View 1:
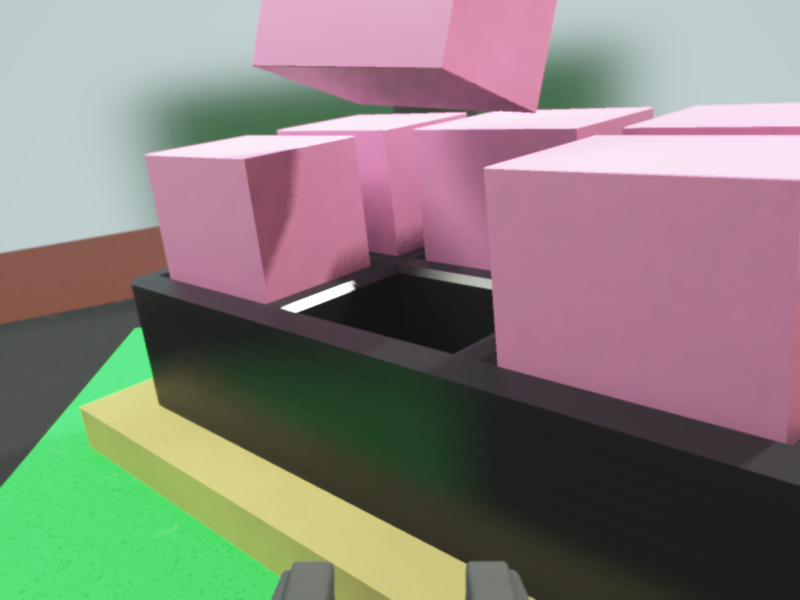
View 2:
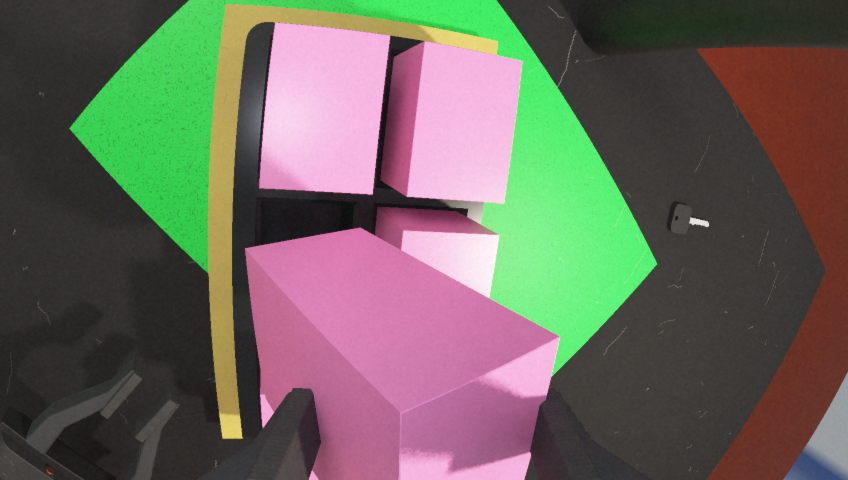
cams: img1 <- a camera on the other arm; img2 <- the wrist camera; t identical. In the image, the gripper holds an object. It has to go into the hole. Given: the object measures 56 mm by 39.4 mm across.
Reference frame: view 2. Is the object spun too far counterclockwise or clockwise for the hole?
Counterclockwise
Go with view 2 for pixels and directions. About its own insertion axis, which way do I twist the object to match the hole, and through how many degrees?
Clockwise, through 6.2 degrees.
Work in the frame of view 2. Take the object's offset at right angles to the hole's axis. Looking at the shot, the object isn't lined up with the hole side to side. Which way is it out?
Left
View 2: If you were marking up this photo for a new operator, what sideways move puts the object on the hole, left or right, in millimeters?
Right, 1.2 mm
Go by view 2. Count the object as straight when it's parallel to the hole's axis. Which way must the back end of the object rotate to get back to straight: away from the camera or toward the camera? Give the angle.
Toward the camera, 6.4°
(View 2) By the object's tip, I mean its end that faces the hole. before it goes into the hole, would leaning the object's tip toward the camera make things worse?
yes
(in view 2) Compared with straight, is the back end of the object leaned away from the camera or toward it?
Away from the camera
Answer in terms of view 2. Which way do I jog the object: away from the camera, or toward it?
away
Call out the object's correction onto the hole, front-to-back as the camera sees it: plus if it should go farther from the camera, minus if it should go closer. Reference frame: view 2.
+0.8 mm
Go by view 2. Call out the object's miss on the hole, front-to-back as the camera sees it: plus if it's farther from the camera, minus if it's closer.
-0.8 mm
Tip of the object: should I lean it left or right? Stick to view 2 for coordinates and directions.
Right.
